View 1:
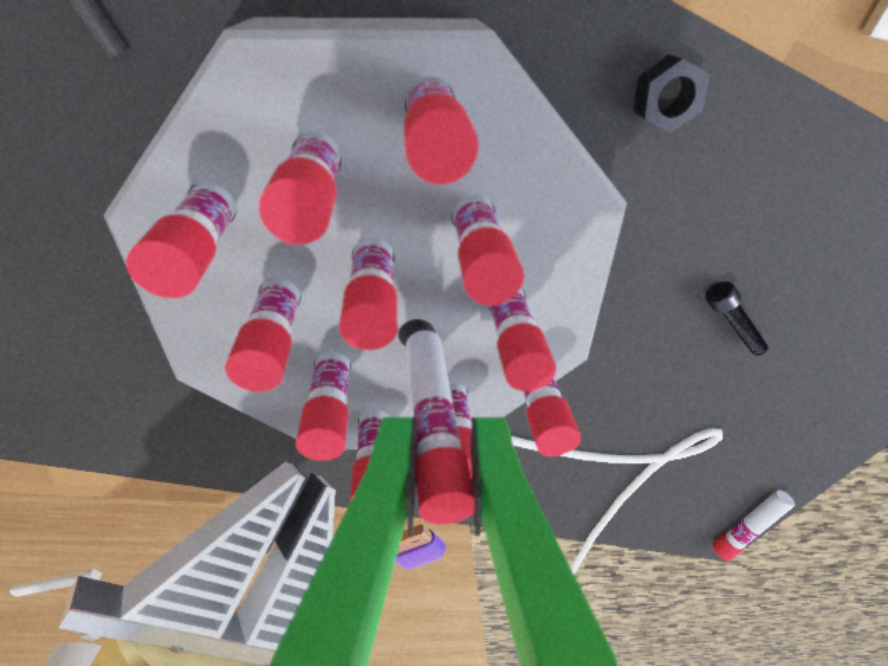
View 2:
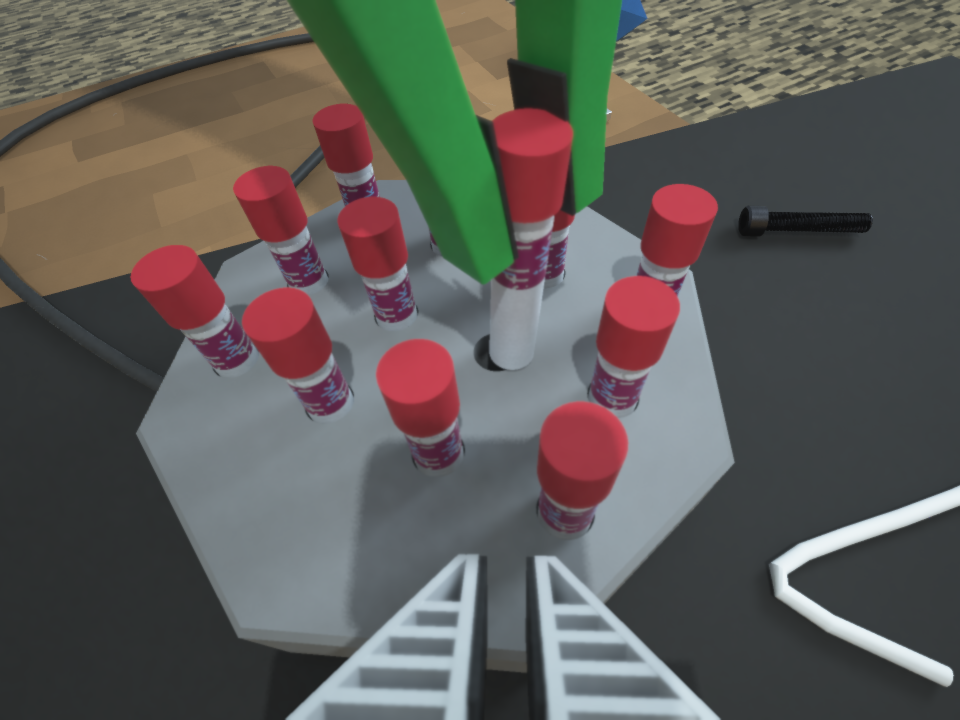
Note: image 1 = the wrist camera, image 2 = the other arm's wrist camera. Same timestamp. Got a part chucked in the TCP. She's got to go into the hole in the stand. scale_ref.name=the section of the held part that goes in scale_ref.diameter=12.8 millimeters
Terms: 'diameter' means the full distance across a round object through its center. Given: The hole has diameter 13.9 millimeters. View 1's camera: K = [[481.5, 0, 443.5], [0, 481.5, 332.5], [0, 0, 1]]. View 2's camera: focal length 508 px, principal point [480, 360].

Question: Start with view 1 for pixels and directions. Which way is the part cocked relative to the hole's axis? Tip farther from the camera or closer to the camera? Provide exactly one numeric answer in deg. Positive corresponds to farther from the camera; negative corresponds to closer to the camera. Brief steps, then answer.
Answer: If it were straight, the part would be seen about 39° from end-on
It's seen about 41° from end-on
Its rear end leans 41 - 39 = 2° farther from the camera, so its tip points closer to the camera
=> -2

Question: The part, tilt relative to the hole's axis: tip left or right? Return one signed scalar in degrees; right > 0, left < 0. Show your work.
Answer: Tip at [423, 342]
50 mm back along its center line: [439, 452]
If it were straight, that would be at [432, 449]
The difference has a component of 7.2 px right
At about 3.42 px/mm, that's 7.2 / 3.42 = 2.1 mm
Its rear end leans asin(2.1 / 50) = 2° that way, so its tip points left
=> -2

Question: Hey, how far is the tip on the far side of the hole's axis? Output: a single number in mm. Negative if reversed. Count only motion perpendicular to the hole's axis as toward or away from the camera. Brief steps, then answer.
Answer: View 1: tip at [423, 342], hole at [416, 334]
View 2: tip at [511, 353], hole at [497, 351]
Let g be the gap along the axis, d the offset away from view 1's camera, and s the offset to the right in view 1
s ≈ 2.3 mm
In view 1 it looks 3.1 mm out along the axis: 0.61 g + 0.79 d - 0.01 s = 3.1
In view 2 it looks -0.7 mm out along the axis: 0.59 g - 0.6 d + 0.54 s = -0.7
Solving: g = 0.4 mm, d = 3.6 mm
=> 3.6

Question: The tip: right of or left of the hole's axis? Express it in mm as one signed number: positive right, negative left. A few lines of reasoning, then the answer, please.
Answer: Tip at [423, 342], hole at [416, 334]
Gap along the axis ≈ 0.5 mm
Pushed straight in, it lands at [423, 341]
Its miss has a component of 6.1 px right
Scale that way ≈ 2.7 px/mm
Offset = 6.1 / 2.7 = 2.3 mm
=> 2.3
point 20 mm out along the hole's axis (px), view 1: [419, 370]
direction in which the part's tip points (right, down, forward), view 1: [-0.13, -0.63, 0.77]
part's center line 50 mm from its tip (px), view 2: [523, 213]
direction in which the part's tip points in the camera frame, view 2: [0.00, 0.58, 0.82]
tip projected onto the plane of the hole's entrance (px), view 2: [511, 354]
